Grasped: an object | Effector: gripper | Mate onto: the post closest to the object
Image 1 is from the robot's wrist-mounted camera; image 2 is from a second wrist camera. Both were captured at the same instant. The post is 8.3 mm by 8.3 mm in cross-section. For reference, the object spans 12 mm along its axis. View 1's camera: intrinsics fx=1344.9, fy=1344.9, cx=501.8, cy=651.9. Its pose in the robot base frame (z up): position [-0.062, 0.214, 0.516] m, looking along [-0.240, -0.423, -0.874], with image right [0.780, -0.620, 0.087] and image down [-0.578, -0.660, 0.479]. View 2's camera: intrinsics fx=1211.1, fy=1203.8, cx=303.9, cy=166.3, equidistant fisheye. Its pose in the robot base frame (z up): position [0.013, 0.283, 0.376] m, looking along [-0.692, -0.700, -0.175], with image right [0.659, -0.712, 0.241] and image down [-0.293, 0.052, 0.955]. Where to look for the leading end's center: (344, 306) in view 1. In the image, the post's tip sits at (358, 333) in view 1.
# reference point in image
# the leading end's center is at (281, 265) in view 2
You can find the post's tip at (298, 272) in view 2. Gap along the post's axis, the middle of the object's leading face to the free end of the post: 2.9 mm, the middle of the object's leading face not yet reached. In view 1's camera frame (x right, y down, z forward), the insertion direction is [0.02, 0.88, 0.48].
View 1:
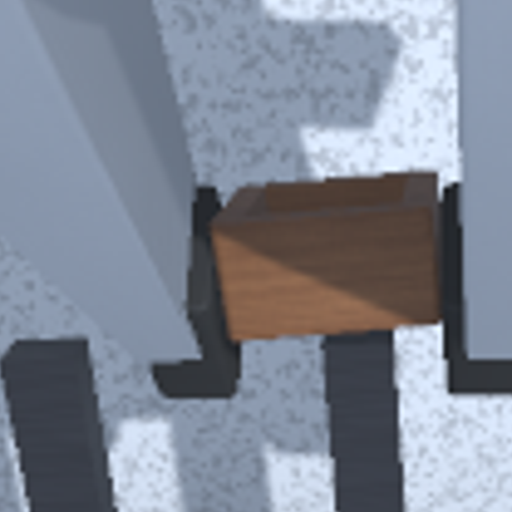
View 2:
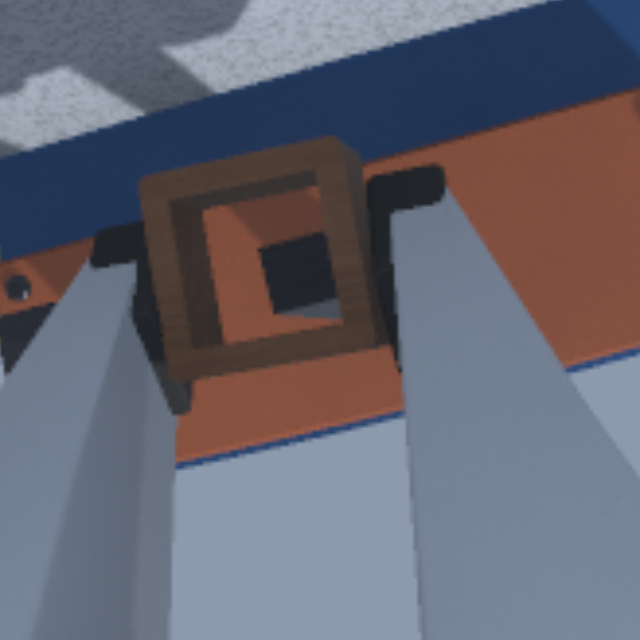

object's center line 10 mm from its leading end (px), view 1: (332, 216)
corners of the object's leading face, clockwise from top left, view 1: (258, 290), (447, 274), (443, 325), (227, 343)
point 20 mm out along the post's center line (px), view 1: (344, 150)
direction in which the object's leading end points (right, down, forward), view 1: [0.08, 0.87, 0.48]
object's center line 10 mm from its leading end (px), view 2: (258, 261)
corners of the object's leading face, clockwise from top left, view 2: (172, 189), (359, 149), (395, 345), (204, 378)
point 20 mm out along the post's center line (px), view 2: (264, 263)
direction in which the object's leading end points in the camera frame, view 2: [0.22, 0.12, 0.97]
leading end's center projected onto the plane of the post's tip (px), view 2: (285, 266)
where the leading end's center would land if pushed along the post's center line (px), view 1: (346, 331)

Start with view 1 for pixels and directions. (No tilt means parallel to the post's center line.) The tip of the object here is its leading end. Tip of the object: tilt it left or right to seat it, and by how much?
Left by 3.1°

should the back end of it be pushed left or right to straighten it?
right

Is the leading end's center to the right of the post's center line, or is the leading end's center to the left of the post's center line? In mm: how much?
left, 1 mm

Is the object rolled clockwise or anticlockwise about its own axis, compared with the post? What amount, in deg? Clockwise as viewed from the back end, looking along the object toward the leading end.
clockwise, 4.0°
